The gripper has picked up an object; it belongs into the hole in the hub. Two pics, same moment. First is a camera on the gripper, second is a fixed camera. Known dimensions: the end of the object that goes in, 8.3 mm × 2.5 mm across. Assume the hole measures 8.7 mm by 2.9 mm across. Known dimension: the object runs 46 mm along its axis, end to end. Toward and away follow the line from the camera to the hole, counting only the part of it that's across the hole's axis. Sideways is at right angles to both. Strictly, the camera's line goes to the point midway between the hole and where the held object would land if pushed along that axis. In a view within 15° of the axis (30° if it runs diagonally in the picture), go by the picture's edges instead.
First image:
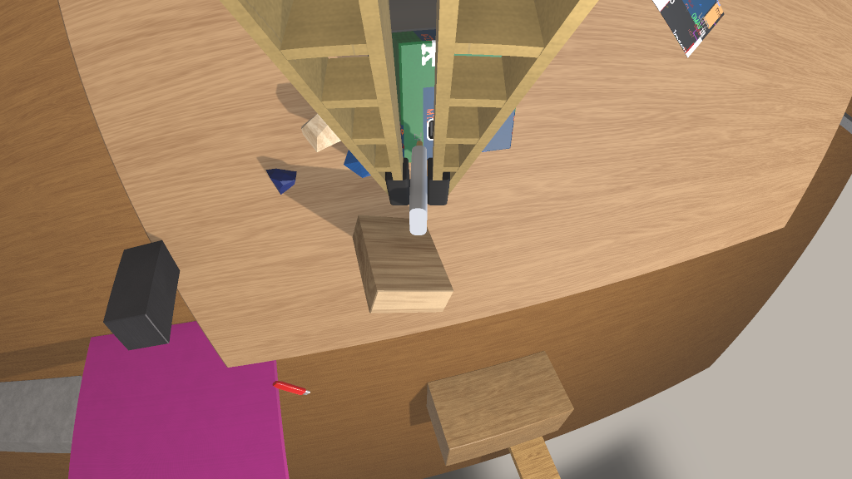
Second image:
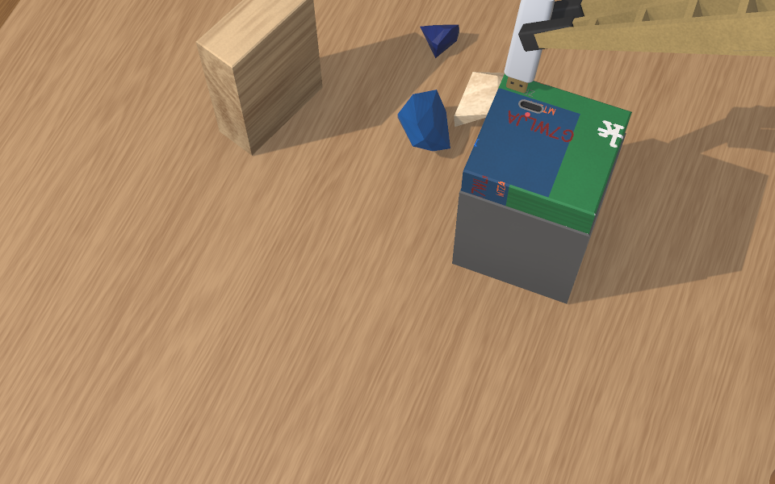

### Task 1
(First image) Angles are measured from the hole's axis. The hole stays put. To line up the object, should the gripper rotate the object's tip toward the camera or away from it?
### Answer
Rotate the tip 7.3° toward the camera.
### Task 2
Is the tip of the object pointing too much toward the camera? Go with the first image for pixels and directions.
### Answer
No
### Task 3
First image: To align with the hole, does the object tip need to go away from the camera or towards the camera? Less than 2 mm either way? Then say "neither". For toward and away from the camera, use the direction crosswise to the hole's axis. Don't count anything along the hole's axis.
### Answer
towards
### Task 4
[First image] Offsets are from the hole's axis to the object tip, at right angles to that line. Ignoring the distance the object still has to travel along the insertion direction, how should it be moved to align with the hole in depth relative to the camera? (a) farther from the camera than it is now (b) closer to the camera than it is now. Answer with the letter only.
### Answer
b
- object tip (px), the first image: (419, 149)
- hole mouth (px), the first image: (432, 129)
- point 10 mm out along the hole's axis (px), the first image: (439, 141)
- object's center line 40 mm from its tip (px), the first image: (418, 210)
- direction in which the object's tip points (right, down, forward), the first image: [0.00, -0.68, 0.73]
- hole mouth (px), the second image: (531, 106)
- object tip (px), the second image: (515, 88)
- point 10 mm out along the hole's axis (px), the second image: (533, 91)
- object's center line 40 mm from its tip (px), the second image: (536, 7)
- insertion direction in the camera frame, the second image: [0.01, 0.45, 0.89]
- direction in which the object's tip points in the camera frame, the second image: [-0.10, 0.65, 0.75]
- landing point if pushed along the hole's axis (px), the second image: (515, 89)
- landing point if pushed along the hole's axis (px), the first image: (419, 148)
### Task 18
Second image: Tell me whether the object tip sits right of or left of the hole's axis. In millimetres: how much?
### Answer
left, 7 mm
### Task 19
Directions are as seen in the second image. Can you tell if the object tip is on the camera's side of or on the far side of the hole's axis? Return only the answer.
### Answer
far side
